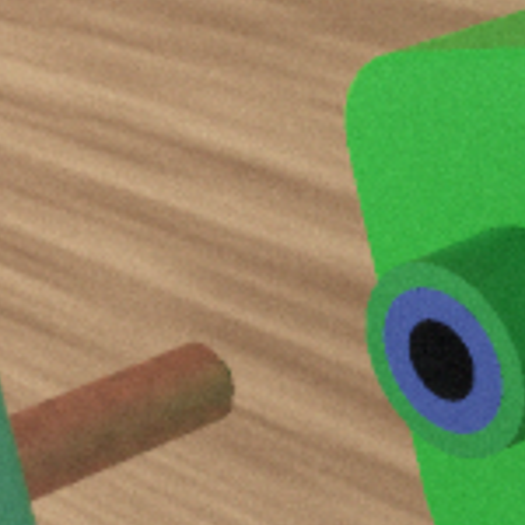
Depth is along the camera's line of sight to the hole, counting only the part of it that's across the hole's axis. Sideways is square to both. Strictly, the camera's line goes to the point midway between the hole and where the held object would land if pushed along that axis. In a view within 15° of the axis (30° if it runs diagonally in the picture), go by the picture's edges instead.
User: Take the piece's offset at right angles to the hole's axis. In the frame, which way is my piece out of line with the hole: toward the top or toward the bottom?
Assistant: top

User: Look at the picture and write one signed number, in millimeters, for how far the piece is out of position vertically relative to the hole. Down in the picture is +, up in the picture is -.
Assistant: -3.6 mm

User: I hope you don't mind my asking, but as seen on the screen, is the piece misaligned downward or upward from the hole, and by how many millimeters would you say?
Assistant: Upward, 3.6 mm
